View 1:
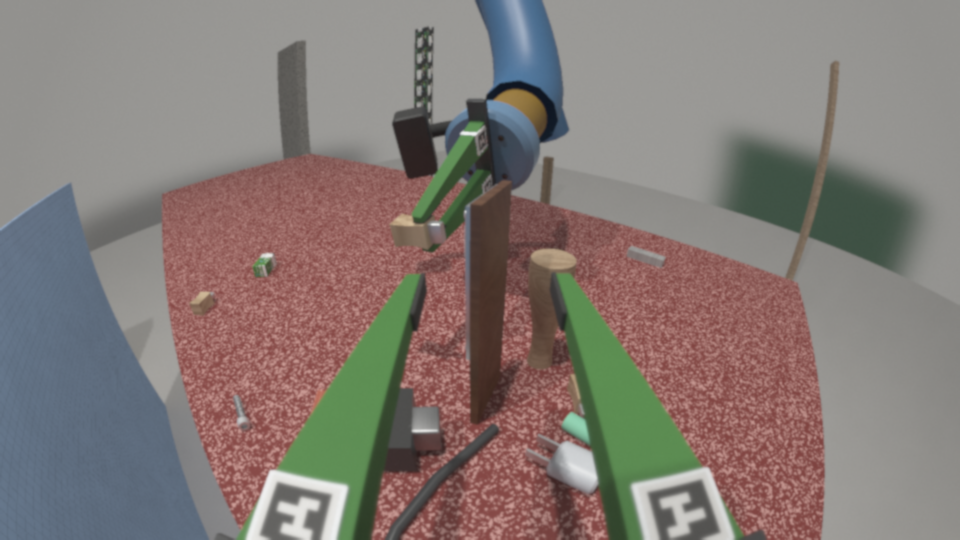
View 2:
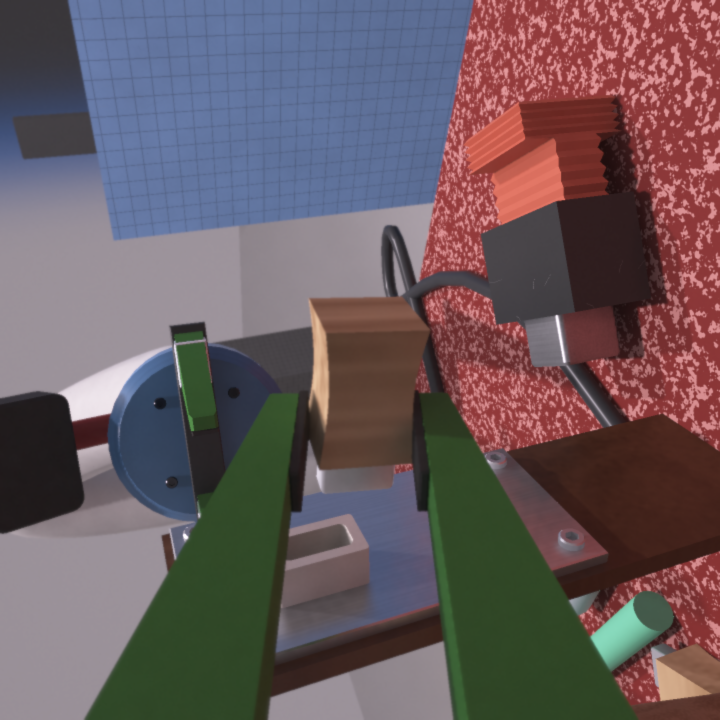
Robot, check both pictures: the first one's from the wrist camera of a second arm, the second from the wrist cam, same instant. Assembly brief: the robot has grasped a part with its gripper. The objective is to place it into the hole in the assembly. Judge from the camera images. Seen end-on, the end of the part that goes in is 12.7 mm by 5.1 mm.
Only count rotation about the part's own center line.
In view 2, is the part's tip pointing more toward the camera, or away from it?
Away
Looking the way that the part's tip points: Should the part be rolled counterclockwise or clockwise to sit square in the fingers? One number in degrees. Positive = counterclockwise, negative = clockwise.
-13
